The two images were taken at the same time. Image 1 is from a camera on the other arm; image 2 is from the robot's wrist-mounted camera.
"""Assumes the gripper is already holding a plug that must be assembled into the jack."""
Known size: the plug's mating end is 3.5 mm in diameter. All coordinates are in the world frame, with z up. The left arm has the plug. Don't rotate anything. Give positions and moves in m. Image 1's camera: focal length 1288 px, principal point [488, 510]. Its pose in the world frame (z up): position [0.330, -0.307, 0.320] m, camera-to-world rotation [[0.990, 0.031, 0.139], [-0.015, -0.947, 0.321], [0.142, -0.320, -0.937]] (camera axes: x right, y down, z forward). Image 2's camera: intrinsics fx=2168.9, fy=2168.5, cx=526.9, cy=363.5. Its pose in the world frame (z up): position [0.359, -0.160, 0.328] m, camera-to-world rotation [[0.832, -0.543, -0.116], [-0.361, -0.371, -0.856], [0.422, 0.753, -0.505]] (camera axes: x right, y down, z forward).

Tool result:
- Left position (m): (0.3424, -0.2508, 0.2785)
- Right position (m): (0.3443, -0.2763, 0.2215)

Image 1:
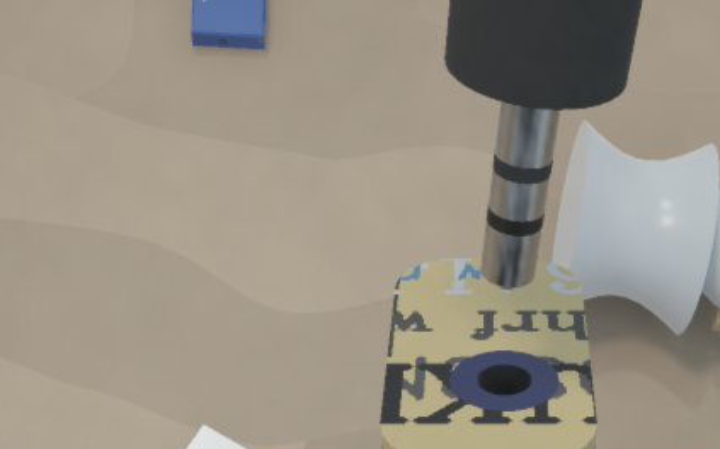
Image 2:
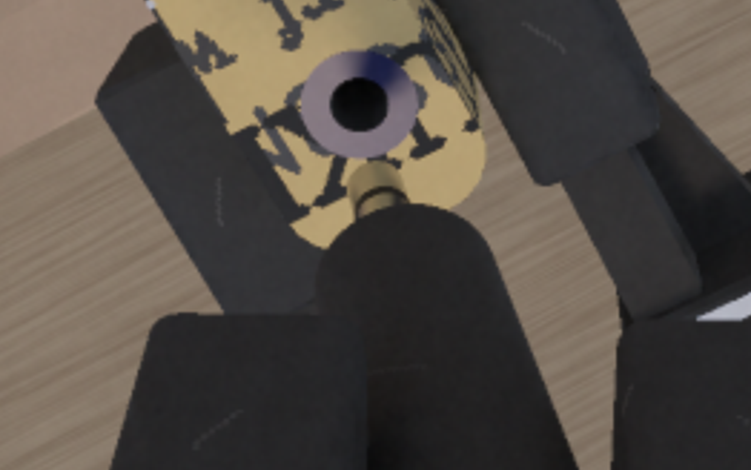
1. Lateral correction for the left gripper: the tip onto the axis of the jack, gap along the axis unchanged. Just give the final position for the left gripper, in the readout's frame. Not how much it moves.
(0.3425, -0.2494, 0.2776)
